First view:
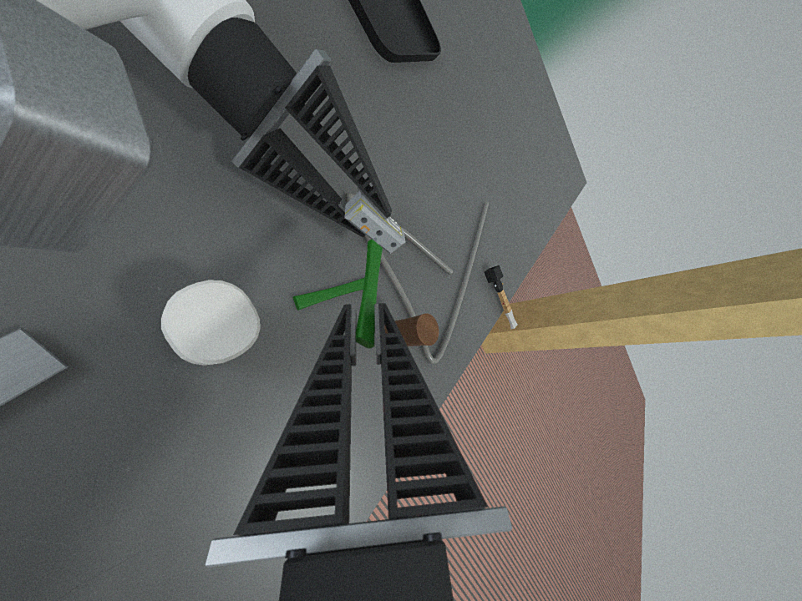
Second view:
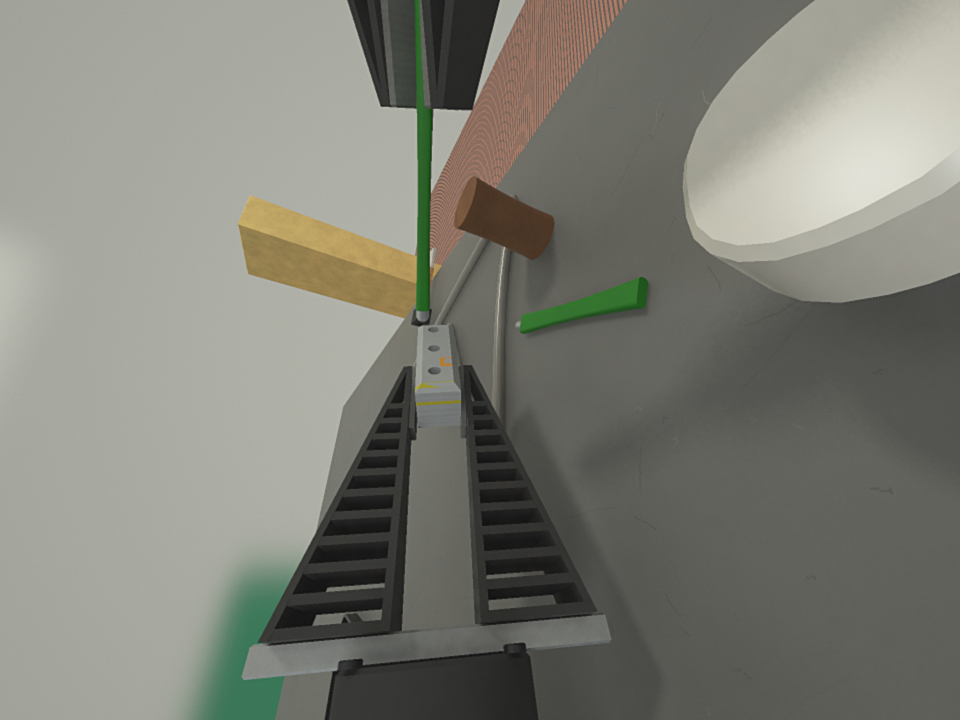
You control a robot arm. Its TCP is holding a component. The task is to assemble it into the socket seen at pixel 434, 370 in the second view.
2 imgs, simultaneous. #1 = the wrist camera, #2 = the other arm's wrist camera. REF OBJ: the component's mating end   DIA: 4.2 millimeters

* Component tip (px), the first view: (375, 239)
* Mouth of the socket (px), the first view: (363, 220)
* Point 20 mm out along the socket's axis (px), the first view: (364, 238)
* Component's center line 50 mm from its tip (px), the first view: (369, 296)
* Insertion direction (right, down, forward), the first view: [-0.09, -0.76, 0.65]
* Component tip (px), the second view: (422, 318)
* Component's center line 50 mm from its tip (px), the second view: (424, 157)
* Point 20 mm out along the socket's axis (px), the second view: (432, 323)
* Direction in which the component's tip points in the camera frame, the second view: [-0.12, 0.77, 0.63]
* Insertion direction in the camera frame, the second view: [-0.04, 0.81, 0.58]
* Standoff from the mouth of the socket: 17.8 mm
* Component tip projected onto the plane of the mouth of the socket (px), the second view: (425, 359)
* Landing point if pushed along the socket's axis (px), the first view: (374, 223)

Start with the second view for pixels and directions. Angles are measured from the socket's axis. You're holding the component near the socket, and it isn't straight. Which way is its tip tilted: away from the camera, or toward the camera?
away

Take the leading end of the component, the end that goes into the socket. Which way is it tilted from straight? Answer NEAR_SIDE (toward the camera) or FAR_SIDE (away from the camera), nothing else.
FAR_SIDE

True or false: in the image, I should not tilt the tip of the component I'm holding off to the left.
True

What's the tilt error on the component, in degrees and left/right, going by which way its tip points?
4° left

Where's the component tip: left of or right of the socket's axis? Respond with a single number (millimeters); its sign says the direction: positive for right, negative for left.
-3.1

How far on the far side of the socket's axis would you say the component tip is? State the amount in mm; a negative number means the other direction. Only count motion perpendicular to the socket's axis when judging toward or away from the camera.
+7.3

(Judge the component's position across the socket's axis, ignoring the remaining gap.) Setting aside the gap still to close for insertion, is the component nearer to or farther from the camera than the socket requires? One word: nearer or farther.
farther
